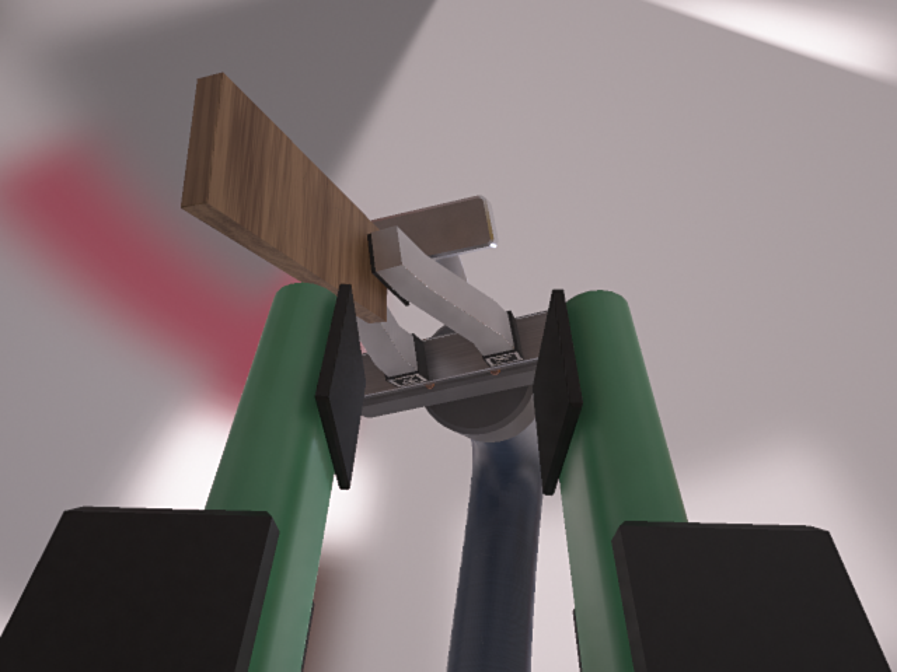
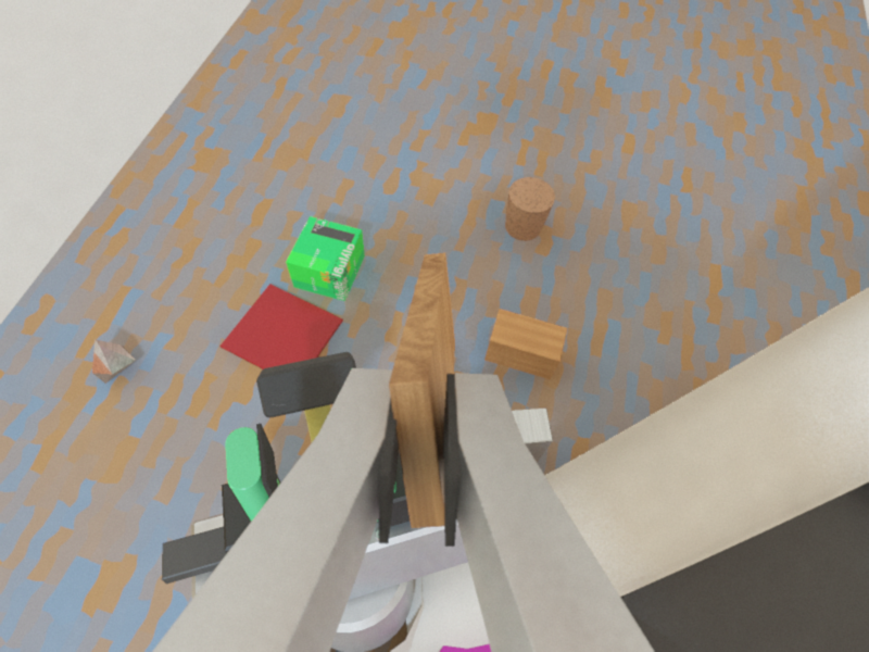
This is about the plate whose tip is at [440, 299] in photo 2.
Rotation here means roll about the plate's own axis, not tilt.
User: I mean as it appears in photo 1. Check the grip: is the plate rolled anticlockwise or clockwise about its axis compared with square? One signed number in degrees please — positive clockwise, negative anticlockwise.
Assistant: 9.2

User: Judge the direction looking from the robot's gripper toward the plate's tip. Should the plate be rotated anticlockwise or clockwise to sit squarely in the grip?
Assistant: clockwise

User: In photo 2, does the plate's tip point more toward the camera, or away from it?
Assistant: away
